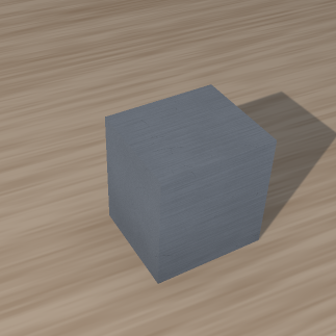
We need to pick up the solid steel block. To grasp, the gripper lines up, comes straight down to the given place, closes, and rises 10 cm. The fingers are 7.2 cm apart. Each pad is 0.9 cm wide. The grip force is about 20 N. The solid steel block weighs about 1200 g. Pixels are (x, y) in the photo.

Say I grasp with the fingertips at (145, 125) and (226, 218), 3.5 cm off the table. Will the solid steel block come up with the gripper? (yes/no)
yes
